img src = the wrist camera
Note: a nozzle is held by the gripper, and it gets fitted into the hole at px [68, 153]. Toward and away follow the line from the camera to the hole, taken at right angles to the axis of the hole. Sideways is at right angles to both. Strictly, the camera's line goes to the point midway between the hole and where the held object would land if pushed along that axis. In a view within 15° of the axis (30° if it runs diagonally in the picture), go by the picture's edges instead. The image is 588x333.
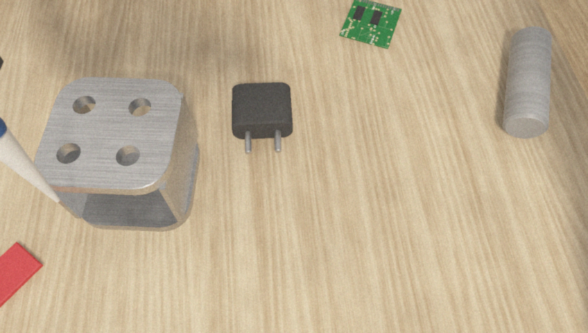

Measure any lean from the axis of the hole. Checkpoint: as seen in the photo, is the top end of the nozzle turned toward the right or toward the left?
right
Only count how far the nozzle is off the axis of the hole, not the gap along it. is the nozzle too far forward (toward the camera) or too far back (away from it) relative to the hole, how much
too far forward, 30.6 mm
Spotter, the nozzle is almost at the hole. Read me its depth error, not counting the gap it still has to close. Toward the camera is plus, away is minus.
+30.6 mm
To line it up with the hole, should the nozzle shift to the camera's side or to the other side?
the other side
